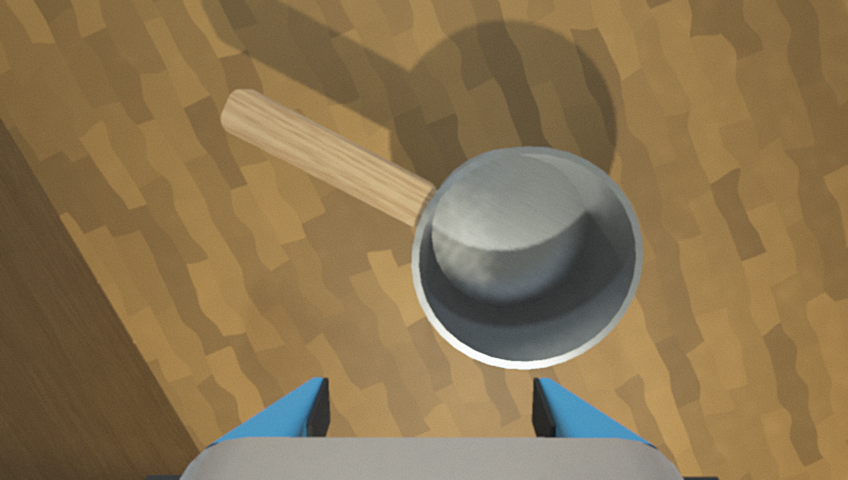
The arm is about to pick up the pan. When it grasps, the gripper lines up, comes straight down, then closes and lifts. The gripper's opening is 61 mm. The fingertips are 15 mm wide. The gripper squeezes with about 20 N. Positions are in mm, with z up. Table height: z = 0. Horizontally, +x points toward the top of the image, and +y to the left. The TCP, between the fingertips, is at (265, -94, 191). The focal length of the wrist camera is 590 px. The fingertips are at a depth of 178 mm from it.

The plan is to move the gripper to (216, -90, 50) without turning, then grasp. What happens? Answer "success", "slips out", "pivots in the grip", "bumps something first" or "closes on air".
bumps something first
